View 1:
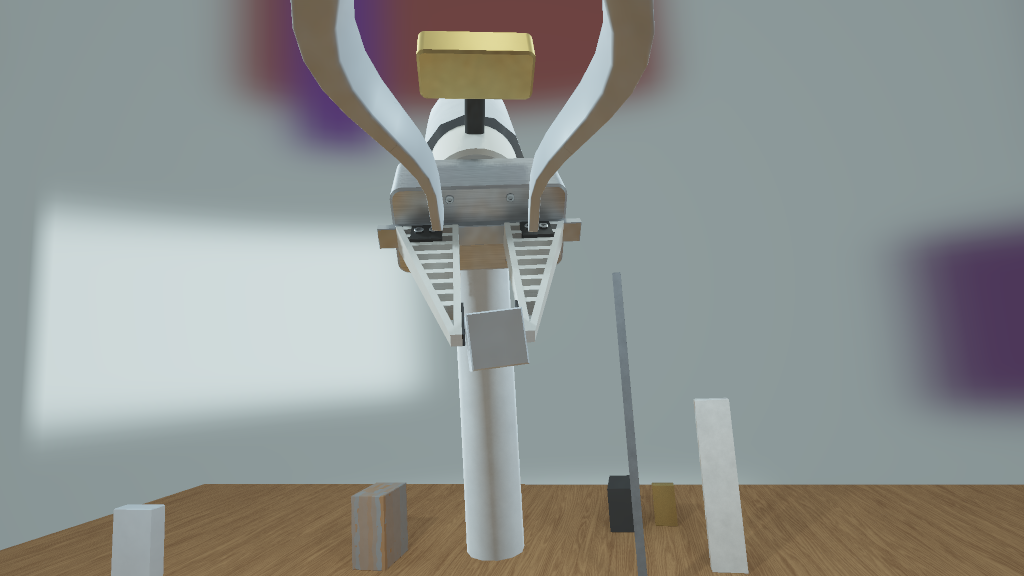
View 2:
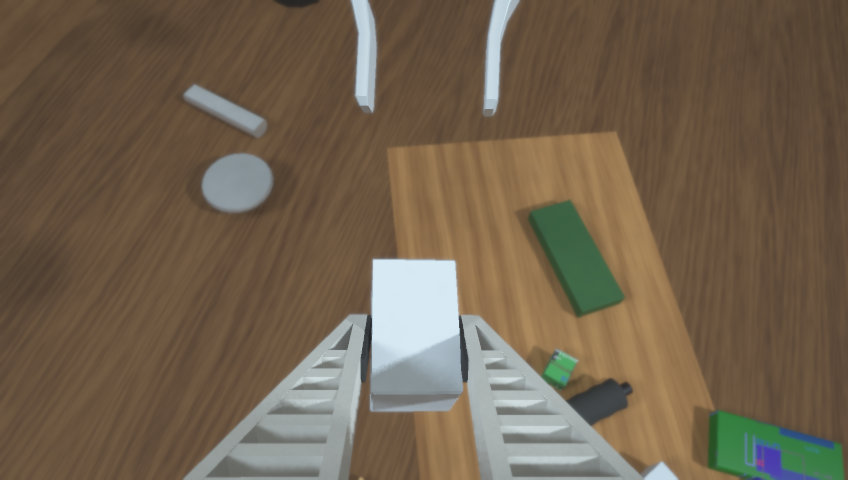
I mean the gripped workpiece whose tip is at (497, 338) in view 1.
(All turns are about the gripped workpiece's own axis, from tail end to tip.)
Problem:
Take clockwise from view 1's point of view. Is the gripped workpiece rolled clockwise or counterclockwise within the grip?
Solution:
counterclockwise
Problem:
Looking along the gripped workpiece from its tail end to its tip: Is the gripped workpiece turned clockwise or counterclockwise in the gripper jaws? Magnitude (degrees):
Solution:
4.3° clockwise
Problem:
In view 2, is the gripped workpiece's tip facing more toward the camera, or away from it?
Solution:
away
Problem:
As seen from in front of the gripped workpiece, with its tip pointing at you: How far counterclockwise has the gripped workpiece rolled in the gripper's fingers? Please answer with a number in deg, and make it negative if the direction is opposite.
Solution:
4.3
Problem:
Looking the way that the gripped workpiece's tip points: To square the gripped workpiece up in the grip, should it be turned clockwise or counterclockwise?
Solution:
counterclockwise
